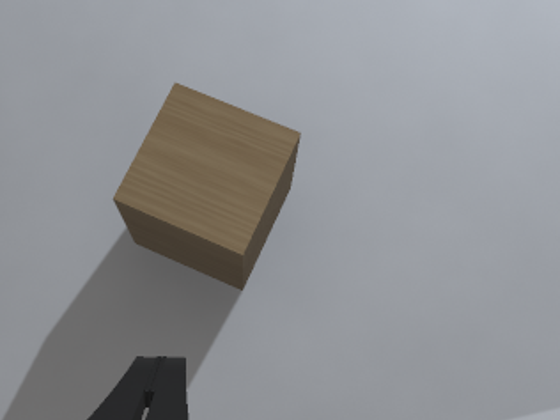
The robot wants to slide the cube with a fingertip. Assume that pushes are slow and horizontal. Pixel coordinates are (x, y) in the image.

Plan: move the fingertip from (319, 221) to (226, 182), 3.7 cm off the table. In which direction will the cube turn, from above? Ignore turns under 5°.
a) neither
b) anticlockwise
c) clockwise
a
